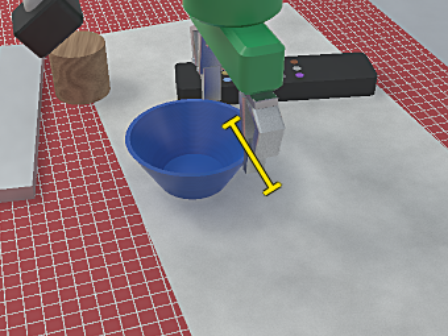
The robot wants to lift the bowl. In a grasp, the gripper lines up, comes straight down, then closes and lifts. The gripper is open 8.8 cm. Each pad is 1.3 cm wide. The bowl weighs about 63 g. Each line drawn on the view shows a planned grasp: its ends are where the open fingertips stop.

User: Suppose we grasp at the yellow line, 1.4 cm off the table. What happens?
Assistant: It slips out as the fingers close.
